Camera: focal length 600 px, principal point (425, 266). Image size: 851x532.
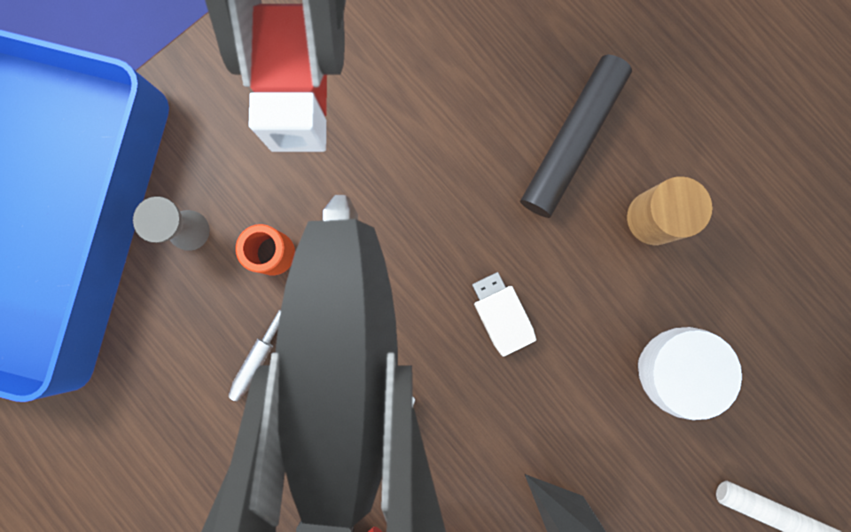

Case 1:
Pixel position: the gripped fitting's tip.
(342, 196)
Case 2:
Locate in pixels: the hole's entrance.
(289, 141)
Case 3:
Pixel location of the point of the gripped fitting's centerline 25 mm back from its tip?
(340, 322)
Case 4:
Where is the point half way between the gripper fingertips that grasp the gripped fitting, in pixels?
(338, 370)
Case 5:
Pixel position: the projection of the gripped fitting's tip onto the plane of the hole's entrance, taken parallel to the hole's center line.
(343, 151)
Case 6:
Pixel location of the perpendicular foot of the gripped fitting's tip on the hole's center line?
(288, 189)
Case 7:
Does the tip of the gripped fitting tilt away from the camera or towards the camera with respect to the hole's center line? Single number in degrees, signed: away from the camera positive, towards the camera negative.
0
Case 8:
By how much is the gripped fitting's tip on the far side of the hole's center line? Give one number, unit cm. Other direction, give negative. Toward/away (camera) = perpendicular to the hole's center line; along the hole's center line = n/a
0.5
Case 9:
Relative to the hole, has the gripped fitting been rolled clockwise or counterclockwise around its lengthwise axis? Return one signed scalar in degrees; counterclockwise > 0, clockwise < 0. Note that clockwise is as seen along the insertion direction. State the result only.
15
